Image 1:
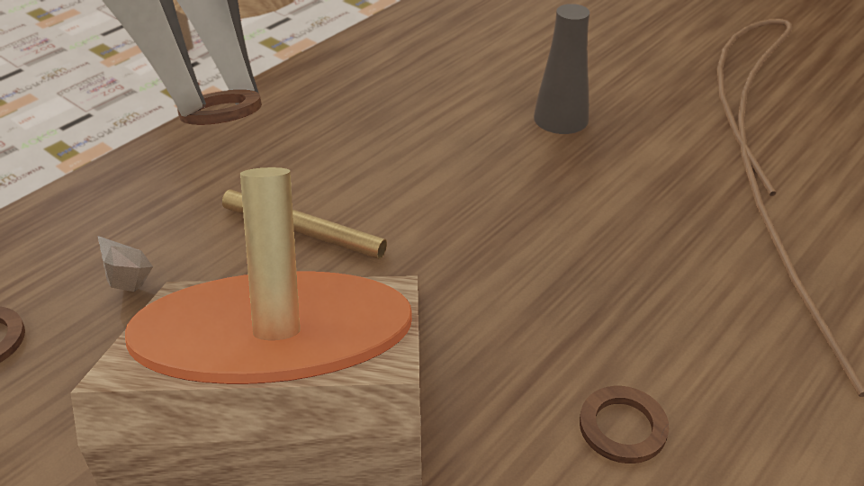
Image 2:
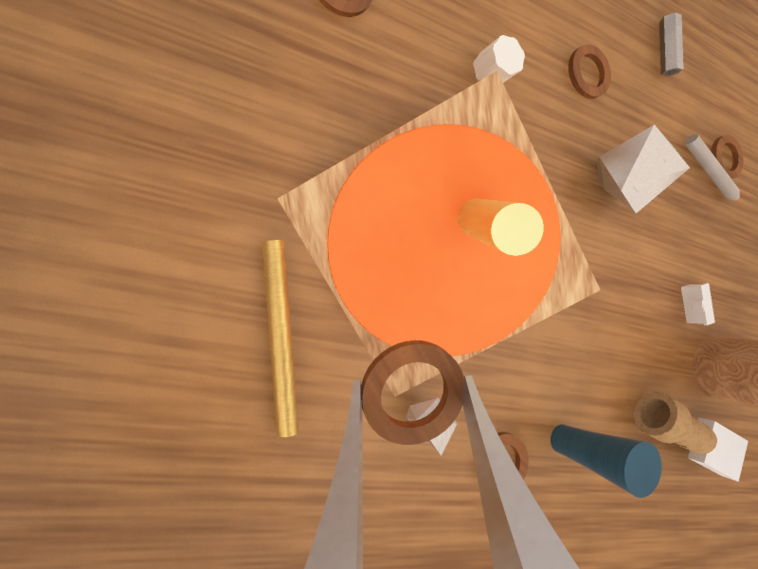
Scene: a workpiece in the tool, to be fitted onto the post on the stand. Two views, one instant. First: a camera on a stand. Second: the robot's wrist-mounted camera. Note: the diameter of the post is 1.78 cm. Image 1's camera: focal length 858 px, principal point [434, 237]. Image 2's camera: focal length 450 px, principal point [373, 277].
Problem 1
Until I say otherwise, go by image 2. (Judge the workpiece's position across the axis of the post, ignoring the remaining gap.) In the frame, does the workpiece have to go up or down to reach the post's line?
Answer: It has to go up in the frame.
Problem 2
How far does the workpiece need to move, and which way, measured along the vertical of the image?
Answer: 51.3 mm toward the top
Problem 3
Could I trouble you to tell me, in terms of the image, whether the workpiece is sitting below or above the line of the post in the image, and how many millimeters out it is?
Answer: Below, 51.3 mm
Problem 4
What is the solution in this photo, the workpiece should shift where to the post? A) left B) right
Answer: B
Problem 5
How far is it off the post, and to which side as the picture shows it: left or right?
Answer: 36.6 mm to the left
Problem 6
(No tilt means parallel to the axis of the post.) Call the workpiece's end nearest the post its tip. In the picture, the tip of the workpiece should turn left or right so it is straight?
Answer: right
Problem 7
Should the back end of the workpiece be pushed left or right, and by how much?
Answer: Left, 11.6°
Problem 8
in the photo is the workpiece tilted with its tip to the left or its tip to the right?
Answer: left
